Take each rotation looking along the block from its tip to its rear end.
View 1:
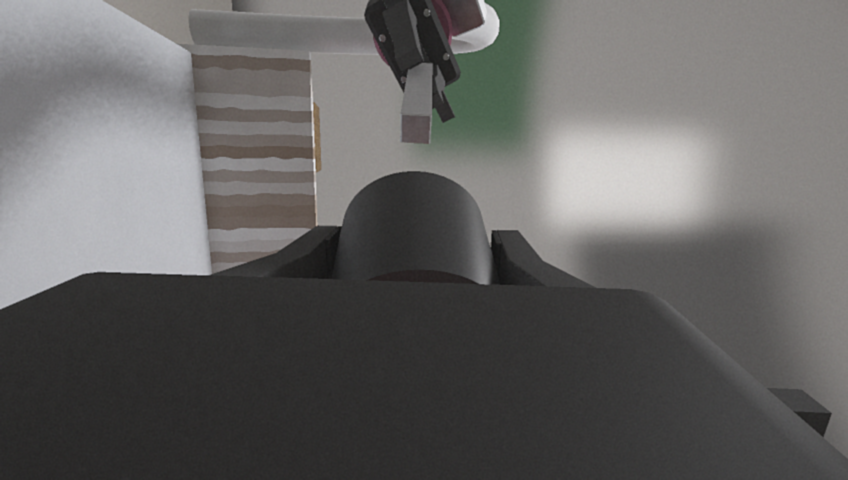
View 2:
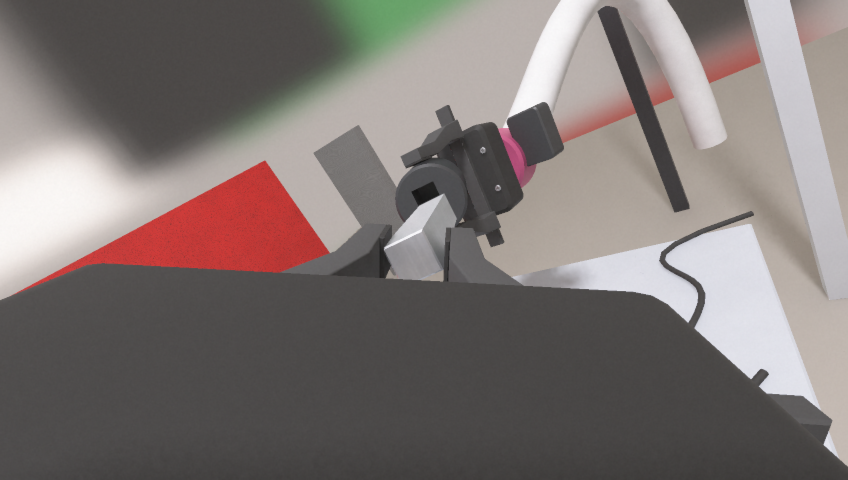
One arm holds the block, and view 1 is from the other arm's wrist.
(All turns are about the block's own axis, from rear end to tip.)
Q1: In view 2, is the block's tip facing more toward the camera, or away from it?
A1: away

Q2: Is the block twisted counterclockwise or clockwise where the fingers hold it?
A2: clockwise

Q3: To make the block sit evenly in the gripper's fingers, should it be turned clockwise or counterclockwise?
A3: counterclockwise
